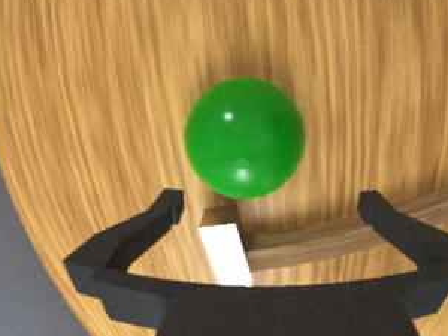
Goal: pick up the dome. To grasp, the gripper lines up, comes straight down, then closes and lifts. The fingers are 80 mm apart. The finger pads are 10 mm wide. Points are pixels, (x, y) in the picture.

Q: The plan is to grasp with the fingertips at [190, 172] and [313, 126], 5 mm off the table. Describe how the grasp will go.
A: It's held firmly, and lifts cleanly.
